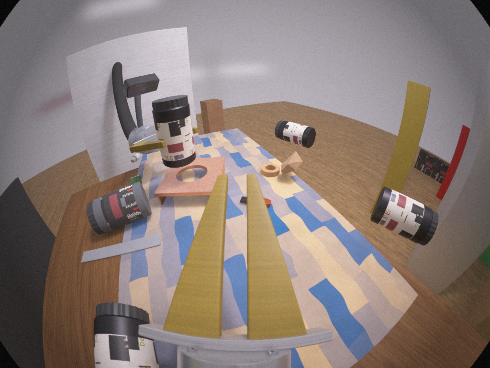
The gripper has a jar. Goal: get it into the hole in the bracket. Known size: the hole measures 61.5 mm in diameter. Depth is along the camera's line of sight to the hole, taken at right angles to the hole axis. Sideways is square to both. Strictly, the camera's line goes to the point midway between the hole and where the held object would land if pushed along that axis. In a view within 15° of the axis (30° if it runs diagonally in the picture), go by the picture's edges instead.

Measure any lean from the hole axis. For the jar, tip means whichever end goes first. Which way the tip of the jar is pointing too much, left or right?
It points too much to the left.
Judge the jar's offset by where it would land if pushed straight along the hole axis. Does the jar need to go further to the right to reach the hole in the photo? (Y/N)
Y
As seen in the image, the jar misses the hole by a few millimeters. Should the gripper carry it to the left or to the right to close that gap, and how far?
To the right, 16.0 mm
